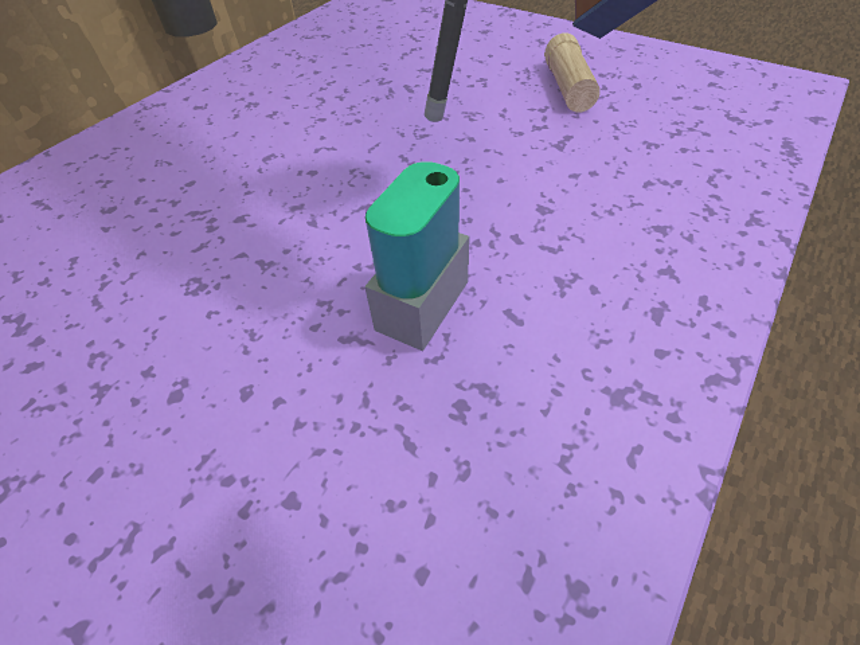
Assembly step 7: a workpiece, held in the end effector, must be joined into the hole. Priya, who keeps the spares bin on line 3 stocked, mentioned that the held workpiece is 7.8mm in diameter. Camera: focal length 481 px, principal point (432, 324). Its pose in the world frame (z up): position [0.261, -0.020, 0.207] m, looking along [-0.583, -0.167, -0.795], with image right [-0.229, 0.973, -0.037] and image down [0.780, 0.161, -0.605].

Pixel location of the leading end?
(433, 117)
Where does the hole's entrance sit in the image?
(436, 178)
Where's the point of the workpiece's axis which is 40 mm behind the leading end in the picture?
(454, 9)
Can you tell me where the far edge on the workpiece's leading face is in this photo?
(433, 113)
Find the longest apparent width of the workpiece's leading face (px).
15 px
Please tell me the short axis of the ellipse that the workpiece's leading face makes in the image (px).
9 px
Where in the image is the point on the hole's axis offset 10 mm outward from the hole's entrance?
(436, 159)
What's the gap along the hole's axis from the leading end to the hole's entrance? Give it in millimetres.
30 mm
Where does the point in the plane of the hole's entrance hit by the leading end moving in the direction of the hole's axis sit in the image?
(435, 180)
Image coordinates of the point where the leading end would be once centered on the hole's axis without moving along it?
(434, 115)
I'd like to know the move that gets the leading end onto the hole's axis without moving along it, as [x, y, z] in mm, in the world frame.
[-1.5, 0.2, 0.0]
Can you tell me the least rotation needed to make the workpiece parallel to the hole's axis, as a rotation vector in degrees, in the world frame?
[13, -2, 0]
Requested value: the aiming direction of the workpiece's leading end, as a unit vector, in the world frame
[-0.03, -0.22, -0.97]
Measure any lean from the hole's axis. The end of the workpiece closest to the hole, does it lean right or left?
It leans left.
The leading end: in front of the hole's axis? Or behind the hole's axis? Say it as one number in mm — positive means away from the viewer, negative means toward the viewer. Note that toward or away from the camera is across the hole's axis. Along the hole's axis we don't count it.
-1
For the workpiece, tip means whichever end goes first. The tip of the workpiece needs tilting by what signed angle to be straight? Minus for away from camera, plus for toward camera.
+5°
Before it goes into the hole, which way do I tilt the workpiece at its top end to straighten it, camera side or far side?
Far side
